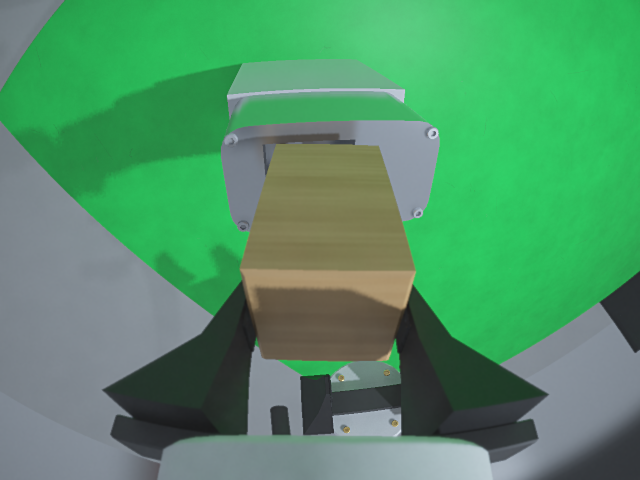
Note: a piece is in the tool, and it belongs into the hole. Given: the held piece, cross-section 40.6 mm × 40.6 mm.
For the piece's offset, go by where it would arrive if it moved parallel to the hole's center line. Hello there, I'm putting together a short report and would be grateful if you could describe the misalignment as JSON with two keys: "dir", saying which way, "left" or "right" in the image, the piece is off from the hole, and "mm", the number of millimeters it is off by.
{"dir": "right", "mm": 6.6}

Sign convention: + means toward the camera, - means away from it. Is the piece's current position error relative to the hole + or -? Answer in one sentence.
The error is +.

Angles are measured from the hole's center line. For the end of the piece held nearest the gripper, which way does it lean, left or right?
left

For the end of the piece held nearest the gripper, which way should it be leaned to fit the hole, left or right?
right

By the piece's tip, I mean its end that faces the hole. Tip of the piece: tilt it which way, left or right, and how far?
9° to the left
